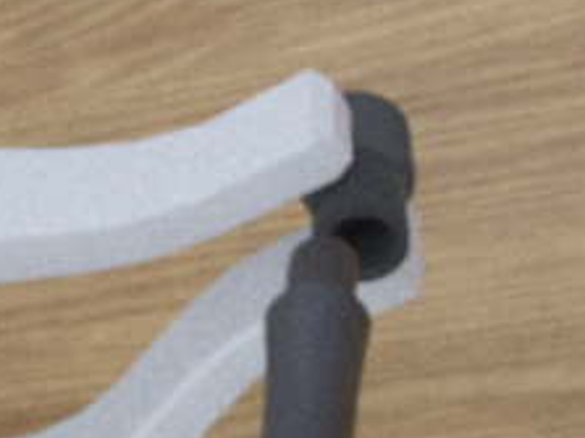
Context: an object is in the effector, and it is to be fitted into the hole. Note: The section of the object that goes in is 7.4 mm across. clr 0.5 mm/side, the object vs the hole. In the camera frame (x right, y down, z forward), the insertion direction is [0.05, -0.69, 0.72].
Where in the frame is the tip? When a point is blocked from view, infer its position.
x=323, y=260
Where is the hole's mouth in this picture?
x=360, y=245
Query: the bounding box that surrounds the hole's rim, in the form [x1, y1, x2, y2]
[325, 216, 396, 272]
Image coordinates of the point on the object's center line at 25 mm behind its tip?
x=308, y=427
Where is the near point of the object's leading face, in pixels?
x=321, y=234
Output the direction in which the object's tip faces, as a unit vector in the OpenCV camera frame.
[0.12, -0.68, 0.72]
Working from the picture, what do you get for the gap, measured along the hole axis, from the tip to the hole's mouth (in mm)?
17.7 mm
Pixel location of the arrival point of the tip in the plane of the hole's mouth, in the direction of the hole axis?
x=320, y=164
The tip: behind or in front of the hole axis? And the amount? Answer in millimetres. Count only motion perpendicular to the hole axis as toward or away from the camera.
In front, 11.9 mm
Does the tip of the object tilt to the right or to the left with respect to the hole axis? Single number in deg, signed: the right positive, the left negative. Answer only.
4
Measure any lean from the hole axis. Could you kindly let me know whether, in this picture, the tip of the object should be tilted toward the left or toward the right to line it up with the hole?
The tip should be tilted toward the left.
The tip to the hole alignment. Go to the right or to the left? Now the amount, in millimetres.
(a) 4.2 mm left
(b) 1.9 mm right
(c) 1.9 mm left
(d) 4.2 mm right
d
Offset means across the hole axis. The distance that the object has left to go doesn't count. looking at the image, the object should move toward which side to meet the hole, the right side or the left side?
the right side
